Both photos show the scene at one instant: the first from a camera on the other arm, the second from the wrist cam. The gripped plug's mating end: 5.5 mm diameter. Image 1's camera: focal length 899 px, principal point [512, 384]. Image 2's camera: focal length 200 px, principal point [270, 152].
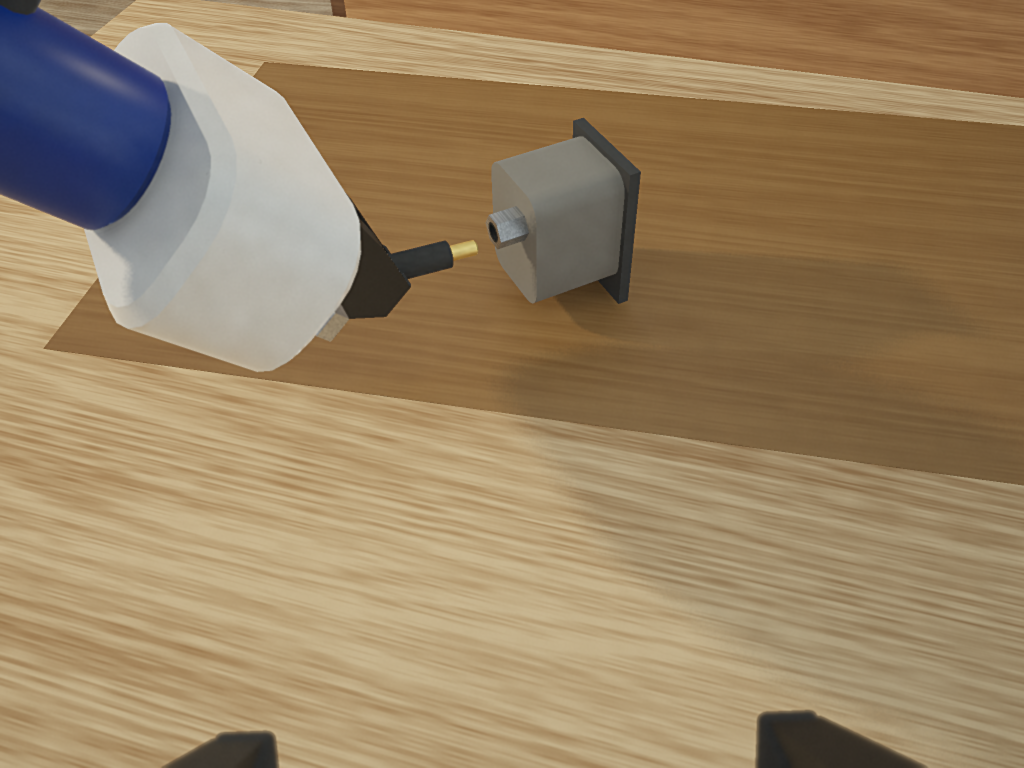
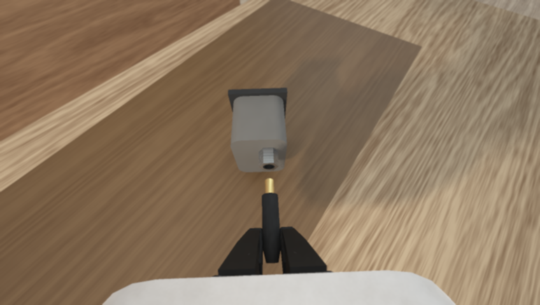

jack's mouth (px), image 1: [493, 232]
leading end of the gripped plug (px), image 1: [476, 247]
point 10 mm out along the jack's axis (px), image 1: [467, 240]
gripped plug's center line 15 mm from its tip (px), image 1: [437, 256]
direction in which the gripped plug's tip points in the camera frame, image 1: [0.89, -0.28, 0.36]
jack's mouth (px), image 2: [268, 166]
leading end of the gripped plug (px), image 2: [269, 179]
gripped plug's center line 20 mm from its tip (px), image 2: [270, 210]
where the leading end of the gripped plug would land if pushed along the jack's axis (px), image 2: [268, 169]
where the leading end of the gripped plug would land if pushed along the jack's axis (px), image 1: [493, 241]
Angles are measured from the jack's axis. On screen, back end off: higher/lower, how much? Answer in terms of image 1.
Higher, 3.9°
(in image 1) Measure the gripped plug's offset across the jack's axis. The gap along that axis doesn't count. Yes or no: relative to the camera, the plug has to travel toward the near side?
Yes
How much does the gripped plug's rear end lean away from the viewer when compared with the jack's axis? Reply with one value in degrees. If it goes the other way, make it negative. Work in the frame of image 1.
-3.5
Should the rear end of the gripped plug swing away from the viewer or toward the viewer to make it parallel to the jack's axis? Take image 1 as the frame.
away
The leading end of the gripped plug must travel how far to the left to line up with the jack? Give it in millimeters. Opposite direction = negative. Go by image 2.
0
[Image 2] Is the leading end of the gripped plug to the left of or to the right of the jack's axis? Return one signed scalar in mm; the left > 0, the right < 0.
0
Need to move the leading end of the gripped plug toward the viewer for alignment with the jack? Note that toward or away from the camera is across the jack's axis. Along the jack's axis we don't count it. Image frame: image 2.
yes
